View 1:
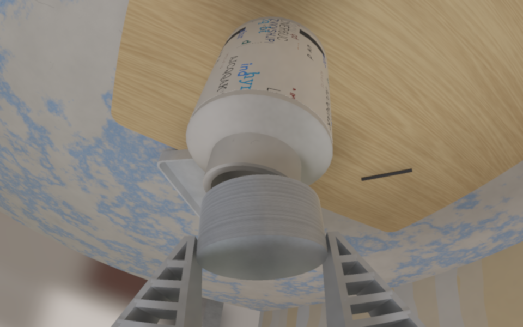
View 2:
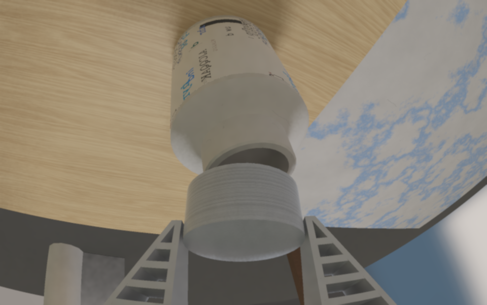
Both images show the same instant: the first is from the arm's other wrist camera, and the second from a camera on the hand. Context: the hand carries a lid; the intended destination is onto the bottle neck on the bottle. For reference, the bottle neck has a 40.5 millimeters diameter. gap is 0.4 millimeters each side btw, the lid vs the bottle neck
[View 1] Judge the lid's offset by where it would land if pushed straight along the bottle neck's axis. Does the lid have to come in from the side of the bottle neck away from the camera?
No
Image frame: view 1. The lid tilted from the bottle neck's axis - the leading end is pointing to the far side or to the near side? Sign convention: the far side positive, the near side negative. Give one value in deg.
3
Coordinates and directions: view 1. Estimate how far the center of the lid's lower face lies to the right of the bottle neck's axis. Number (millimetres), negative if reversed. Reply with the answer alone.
5.1
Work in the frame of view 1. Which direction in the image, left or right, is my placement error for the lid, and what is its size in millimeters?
Right, 5.1 mm
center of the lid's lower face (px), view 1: (260, 209)
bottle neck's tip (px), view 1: (250, 194)
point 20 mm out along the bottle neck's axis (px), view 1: (242, 239)
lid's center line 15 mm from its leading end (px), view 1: (261, 245)
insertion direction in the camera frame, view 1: [0.13, -0.78, 0.61]
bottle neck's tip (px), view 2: (251, 174)
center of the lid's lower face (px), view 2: (242, 195)
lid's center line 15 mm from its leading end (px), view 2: (243, 229)
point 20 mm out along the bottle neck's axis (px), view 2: (262, 215)
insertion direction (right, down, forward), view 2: [-0.19, -0.74, 0.64]
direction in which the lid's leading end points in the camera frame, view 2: [-0.03, -0.77, 0.63]
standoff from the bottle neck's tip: 8.1 mm
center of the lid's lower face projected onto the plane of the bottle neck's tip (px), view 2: (239, 180)
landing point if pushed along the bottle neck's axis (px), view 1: (263, 192)
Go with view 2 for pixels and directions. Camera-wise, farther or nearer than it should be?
Farther
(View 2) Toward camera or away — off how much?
2.1 mm away from the camera.
